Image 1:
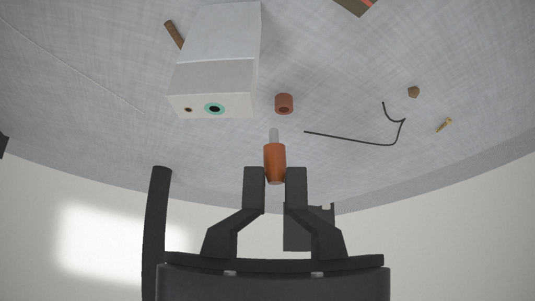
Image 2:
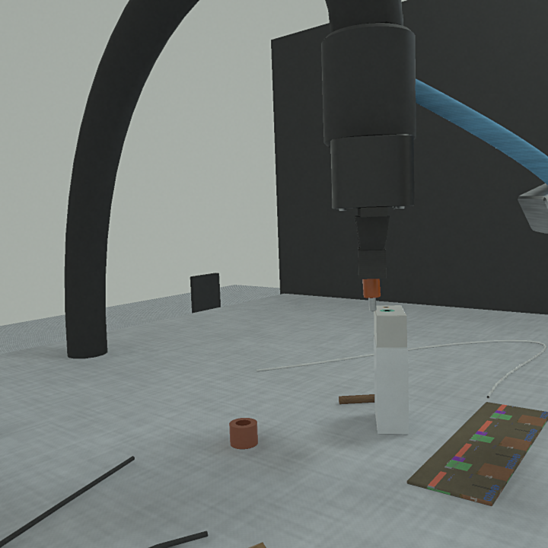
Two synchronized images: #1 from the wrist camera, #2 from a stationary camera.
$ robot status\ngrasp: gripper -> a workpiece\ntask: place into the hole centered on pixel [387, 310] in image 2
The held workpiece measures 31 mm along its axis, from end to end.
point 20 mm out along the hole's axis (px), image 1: (209, 141)
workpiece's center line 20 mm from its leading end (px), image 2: (371, 284)
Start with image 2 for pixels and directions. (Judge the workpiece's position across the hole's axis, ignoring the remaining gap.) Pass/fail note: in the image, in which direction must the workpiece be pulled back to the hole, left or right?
Right
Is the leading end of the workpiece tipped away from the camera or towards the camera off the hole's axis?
away
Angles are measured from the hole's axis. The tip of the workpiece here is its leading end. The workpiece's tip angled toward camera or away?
away
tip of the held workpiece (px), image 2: (373, 310)
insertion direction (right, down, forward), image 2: [0.04, 0.99, 0.11]
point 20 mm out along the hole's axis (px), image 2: (386, 285)
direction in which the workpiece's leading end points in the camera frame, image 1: [-0.03, -0.93, 0.38]
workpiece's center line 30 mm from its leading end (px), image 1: (275, 181)
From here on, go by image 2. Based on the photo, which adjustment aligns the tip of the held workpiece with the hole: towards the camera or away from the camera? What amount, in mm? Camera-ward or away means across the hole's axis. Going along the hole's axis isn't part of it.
away, 32.6 mm
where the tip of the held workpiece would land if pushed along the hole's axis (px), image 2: (373, 318)
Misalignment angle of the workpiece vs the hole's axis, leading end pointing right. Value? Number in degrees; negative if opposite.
+2
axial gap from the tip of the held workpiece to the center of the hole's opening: 5.6 mm
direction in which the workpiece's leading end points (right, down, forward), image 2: [0.09, 0.98, 0.15]
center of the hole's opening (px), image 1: (214, 108)
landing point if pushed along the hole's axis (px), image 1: (273, 120)
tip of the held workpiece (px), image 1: (273, 129)
